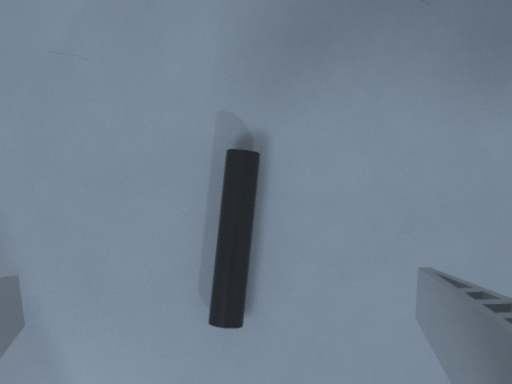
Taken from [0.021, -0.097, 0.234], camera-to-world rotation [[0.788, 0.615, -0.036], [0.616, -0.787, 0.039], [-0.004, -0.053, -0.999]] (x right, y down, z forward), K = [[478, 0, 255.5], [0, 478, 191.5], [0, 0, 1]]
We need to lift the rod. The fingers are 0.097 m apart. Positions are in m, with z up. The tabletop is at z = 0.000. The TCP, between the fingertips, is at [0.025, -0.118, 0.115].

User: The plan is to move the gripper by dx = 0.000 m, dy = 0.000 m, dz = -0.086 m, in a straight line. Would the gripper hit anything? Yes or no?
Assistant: No

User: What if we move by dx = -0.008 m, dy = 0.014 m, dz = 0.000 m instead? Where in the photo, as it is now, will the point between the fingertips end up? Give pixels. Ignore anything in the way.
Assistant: [231, 231]

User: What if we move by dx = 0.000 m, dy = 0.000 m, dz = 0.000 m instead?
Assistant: [219, 296]

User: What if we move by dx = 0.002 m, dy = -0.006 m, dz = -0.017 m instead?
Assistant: [215, 306]

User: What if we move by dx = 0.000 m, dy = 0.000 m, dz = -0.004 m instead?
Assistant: [220, 293]

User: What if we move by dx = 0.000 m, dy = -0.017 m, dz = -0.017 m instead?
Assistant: [186, 335]

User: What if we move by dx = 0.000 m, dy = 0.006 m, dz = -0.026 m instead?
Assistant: [237, 267]

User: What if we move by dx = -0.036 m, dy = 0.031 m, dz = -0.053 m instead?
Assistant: [205, 141]

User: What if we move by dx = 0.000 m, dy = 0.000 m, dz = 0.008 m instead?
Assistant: [215, 303]
